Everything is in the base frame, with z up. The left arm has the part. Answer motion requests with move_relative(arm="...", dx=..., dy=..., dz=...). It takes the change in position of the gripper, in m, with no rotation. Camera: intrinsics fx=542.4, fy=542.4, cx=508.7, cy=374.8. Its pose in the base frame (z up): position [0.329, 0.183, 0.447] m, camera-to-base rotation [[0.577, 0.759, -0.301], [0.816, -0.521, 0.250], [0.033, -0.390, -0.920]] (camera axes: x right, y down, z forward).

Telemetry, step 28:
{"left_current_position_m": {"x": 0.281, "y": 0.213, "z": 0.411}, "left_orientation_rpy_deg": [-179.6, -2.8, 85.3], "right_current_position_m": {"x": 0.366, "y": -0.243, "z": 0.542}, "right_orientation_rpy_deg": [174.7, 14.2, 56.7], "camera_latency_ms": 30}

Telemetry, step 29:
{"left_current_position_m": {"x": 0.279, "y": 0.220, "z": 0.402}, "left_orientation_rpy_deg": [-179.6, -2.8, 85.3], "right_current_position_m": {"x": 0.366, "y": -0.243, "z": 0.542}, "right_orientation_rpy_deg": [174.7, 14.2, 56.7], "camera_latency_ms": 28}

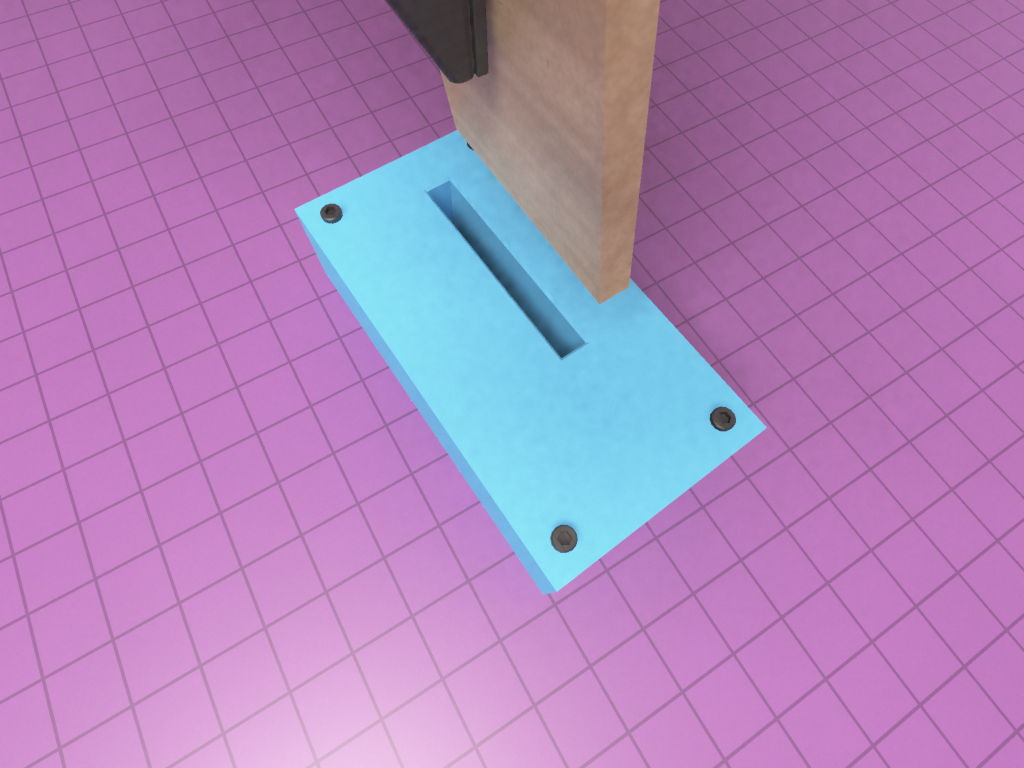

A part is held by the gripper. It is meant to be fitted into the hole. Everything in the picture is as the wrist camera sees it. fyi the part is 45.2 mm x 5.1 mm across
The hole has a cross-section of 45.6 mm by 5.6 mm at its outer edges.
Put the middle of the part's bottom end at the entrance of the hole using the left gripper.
move_relative(arm="left", dx=-0.003, dy=-0.004, dz=-0.018)

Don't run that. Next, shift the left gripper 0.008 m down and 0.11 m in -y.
move_relative(arm="left", dx=0.000, dy=-0.110, dz=-0.008)

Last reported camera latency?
28 ms
